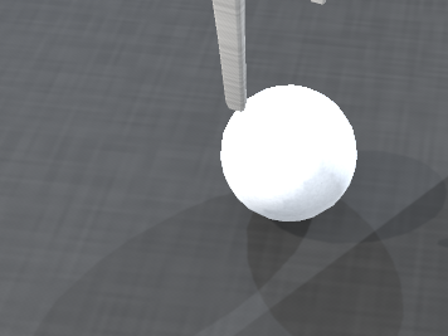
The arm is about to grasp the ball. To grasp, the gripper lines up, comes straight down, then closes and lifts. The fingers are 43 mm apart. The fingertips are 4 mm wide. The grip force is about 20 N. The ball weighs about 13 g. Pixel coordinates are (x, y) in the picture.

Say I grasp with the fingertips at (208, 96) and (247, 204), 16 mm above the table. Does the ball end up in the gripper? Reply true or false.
false
